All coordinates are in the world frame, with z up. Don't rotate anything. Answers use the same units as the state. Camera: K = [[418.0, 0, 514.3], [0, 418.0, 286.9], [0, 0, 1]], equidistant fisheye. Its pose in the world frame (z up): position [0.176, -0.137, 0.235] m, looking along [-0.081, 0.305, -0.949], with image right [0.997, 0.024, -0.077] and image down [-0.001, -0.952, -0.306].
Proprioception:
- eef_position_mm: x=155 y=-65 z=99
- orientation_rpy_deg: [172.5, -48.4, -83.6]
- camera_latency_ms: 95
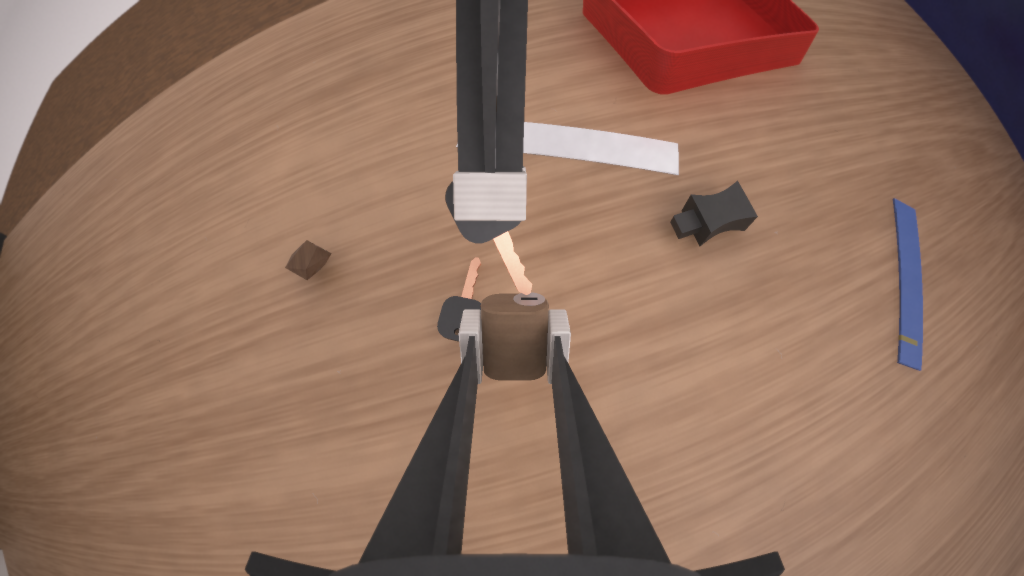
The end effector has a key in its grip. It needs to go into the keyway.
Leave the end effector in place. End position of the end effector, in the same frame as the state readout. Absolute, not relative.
x=155 y=-65 z=99

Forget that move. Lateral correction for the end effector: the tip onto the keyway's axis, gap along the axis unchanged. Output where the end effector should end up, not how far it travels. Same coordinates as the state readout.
x=156 y=-67 z=101
